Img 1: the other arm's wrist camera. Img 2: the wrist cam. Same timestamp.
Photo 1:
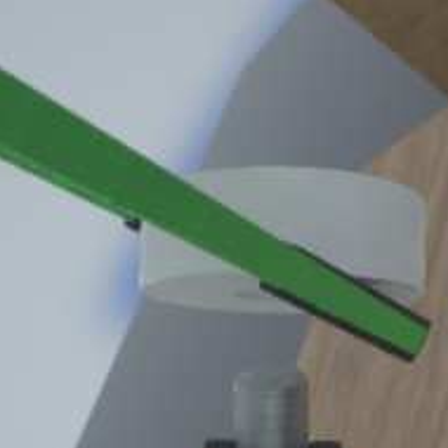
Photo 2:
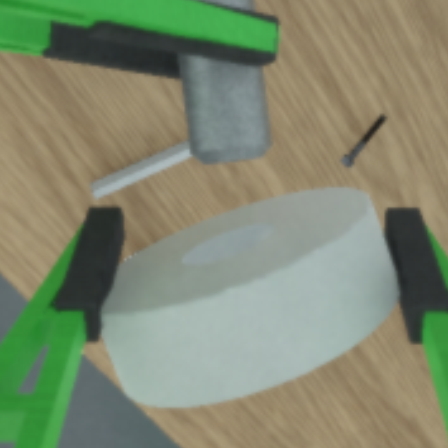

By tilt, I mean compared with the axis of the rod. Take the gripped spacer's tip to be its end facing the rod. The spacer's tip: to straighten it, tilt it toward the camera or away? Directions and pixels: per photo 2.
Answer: Away, by 10°.
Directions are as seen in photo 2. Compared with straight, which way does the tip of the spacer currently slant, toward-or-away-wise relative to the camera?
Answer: Toward the camera
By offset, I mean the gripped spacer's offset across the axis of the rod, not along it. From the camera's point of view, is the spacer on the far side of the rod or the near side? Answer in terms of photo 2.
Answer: The far side
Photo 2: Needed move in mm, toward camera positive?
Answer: 0.9 mm
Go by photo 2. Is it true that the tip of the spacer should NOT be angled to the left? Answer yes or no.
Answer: yes
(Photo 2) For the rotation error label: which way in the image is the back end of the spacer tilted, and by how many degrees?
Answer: Right, 13°
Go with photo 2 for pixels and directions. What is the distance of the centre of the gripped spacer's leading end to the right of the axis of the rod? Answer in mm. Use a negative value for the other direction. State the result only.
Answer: -2.4
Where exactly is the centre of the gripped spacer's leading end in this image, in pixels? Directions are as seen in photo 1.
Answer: (280, 296)
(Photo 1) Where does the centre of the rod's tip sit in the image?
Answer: (270, 368)
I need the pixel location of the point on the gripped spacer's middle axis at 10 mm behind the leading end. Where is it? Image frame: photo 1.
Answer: (282, 238)
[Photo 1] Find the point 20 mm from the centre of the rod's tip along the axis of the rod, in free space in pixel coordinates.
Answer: (268, 255)
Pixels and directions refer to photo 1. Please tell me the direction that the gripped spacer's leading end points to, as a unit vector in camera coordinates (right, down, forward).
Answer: [-0.02, 1.00, -0.01]
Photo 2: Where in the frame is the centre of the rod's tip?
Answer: (233, 161)
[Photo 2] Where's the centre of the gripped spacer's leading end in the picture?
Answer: (228, 243)
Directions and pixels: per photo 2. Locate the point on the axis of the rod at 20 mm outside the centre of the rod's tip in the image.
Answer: (248, 284)
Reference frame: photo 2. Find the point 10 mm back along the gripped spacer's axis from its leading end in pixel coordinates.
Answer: (249, 299)
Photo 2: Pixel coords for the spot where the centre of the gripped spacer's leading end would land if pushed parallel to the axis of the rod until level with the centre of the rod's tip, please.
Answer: (218, 163)
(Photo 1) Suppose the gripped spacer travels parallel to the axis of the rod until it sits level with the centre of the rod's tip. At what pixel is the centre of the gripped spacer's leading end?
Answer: (281, 370)
